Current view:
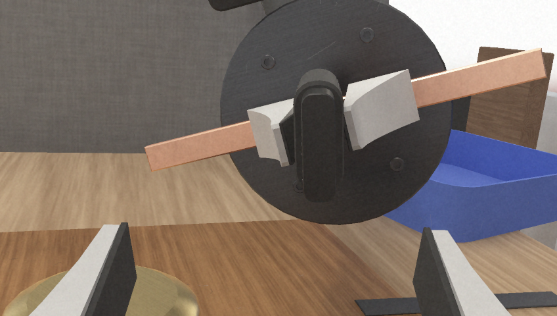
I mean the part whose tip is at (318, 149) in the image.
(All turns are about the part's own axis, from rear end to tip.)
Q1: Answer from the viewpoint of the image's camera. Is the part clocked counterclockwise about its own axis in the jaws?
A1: no
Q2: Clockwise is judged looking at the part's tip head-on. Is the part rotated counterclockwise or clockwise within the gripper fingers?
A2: clockwise
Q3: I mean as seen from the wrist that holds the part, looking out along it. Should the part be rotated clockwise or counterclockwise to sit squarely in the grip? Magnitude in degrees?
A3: clockwise, 13 deg
